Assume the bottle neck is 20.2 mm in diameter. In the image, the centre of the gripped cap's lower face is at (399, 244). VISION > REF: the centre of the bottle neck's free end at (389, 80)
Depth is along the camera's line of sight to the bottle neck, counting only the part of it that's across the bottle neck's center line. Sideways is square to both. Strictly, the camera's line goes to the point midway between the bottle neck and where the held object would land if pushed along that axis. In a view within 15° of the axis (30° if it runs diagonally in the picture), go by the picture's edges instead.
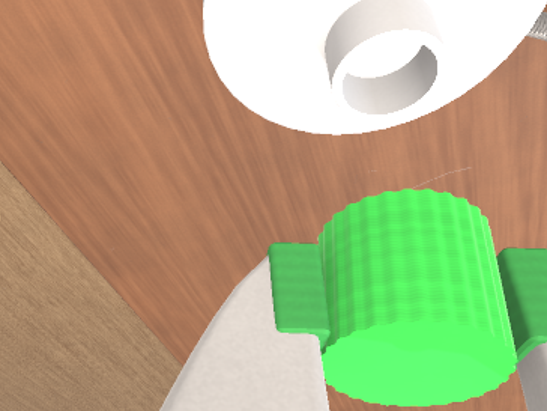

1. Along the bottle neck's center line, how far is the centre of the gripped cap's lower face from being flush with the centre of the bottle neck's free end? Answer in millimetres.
30.2 mm
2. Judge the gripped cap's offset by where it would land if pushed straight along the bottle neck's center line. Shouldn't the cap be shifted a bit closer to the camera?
Yes
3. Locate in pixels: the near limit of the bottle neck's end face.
(379, 37)
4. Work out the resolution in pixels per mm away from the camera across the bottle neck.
4.2
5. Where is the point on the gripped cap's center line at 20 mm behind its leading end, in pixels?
(410, 346)
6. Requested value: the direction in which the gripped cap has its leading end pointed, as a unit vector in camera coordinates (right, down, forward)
[0.16, -0.82, 0.55]
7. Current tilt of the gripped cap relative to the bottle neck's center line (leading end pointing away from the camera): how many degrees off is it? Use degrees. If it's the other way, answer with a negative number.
3.2
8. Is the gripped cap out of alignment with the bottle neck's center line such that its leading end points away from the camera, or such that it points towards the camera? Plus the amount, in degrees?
away, 3.2°
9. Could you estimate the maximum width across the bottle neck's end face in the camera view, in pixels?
118 px
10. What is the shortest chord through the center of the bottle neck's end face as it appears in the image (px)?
80 px
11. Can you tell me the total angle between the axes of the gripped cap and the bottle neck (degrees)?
5.7°
